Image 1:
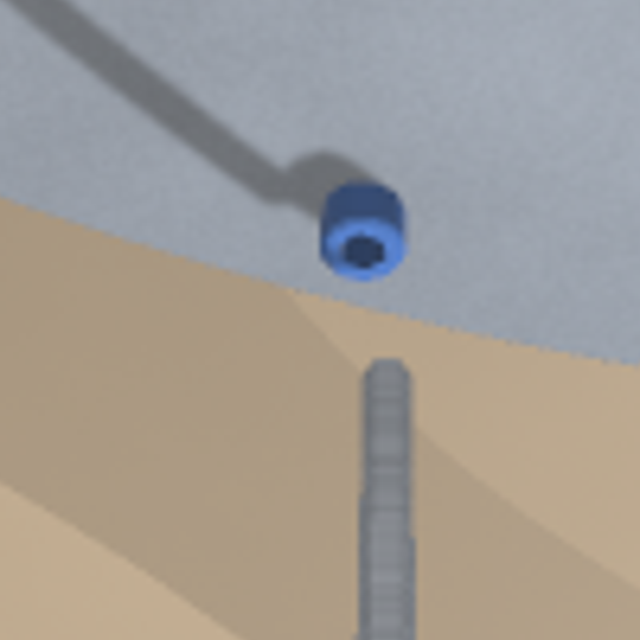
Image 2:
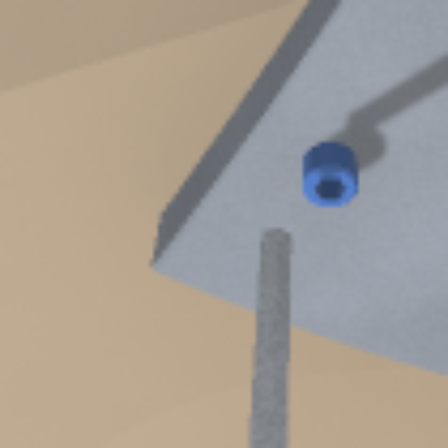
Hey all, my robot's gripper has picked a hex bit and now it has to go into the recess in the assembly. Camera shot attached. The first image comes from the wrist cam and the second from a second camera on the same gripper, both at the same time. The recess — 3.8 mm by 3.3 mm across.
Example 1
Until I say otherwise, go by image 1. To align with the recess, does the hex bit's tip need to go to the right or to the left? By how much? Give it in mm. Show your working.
Tip at x=387, y=372, recess at x=362, y=252
Gap along the axis ≈ 8.0 mm
Pushed straight in, it lands at x=387, y=307
Its miss has a component of 25.6 px to the right
Scale that way ≈ 13.36 px/mm
Offset = 25.6 / 13.36 = 1.9 mm
Final answer: 1.9 mm left

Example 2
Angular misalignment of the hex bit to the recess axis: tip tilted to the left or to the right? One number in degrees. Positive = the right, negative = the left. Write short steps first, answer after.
Tip at x=387, y=372
20 mm back along its center line: x=386, y=565
If it were straight, that would be at x=386, y=565
The difference has a component of 0.0 px to the right
At about 16.18 px/mm, that's 0.0 / 16.18 = 0.0 mm
Its rear end leans asin(0.0 / 20) = 0° that way
Final answer: 0

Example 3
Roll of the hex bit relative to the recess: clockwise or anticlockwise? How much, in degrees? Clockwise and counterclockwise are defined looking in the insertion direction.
Unclear from this view: probably between 10° anticlockwise and 43° anticlockwise. I'd look again from closer, or from another side.

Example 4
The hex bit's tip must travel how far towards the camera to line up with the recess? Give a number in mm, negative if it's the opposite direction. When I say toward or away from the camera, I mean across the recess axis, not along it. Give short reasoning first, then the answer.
Image 1: tip at x=387, y=372, recess at x=362, y=252
Image 2: tip at x=276, y=237, recess at x=330, y=188
Let g be the gap along the axis, d the offset away from image 1's camera, and s the offset to the right in image 1
s ≈ 1.9 mm
In image 1 it looks 9.4 mm out along the axis: 0.62 g + 0.79 d - 0.01 s = 9.4
In image 2 it looks -6.0 mm across the axis (right is positive): -0.98 d - 0.22 s = -6.0
Solving: g = 7.9 mm, d = 5.7 mm
Final answer: +5.7
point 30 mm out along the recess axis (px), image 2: x=336, y=374
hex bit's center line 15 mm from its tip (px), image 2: x=272, y=330
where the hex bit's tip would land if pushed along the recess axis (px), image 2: x=277, y=194

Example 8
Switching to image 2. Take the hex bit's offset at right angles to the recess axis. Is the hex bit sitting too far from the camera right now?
Yes

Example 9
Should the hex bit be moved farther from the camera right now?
No
